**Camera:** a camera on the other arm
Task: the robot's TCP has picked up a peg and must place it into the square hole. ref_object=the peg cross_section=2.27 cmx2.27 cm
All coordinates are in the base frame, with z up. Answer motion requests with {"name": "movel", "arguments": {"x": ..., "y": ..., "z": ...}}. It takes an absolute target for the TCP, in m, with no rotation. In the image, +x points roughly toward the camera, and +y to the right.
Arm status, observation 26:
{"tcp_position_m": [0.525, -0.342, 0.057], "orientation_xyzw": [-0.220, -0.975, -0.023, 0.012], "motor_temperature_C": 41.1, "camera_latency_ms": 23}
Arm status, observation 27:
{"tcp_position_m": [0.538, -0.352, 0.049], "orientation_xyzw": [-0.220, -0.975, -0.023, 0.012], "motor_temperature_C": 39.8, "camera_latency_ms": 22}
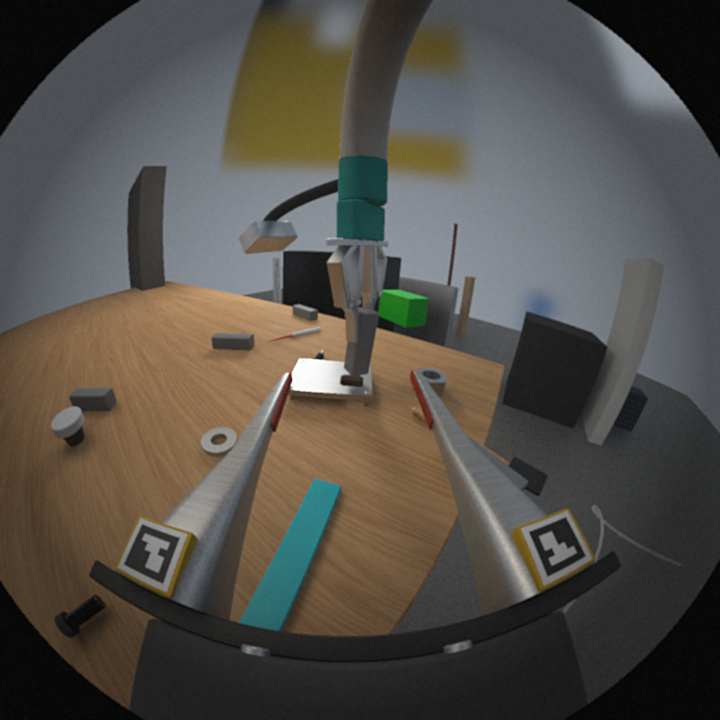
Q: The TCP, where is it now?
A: [0.538, -0.352, 0.049]
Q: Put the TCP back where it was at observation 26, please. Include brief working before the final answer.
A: Now at [0.538, -0.352, 0.049]
Move by [-0.013, 0.010, 0.008]
x: 0.538 - 0.013 = 0.525
y: -0.352 + 0.010 = -0.342
z: 0.049 + 0.008 = 0.057
Final answer: {"name": "movel", "arguments": {"x": 0.525, "y": -0.342, "z": 0.057}}
